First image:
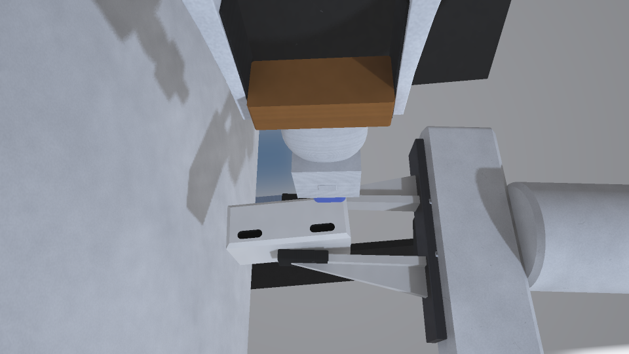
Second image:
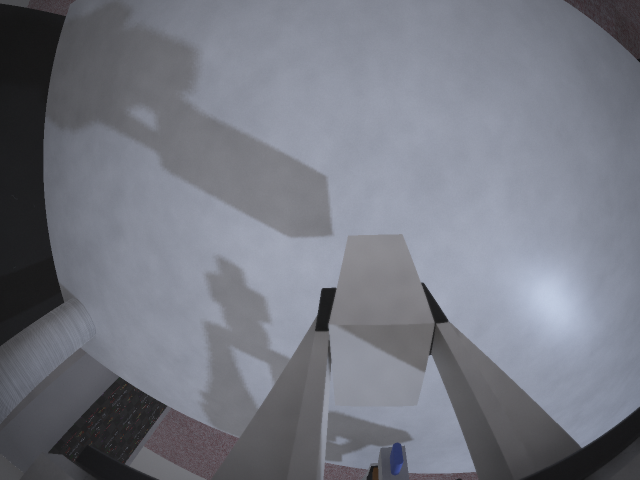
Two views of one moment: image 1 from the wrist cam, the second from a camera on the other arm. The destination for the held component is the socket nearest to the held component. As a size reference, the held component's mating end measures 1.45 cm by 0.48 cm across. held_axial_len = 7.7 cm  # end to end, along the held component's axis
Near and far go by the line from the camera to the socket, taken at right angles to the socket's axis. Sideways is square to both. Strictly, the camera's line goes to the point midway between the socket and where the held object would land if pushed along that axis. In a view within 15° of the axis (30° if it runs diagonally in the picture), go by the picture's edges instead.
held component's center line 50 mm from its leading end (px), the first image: (324, 135)
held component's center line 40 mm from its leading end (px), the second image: (389, 478)
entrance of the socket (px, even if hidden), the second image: (394, 377)
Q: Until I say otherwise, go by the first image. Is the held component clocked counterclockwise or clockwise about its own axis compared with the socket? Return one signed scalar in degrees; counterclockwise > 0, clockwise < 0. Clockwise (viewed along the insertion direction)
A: -5
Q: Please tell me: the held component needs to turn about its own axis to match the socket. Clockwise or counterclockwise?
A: counterclockwise
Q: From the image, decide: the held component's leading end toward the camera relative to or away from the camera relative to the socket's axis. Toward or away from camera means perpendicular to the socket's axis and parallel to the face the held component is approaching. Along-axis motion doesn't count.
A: toward
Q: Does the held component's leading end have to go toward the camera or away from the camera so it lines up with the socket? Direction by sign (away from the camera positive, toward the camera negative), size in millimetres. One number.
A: +7.9
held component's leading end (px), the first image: (329, 197)
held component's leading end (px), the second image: (398, 453)
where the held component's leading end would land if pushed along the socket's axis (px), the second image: (415, 387)
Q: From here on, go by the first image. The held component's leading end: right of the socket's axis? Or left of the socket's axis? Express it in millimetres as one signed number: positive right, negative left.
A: +5.4
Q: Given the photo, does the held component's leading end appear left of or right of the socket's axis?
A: right
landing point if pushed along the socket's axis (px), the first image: (332, 239)
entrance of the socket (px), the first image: (322, 227)
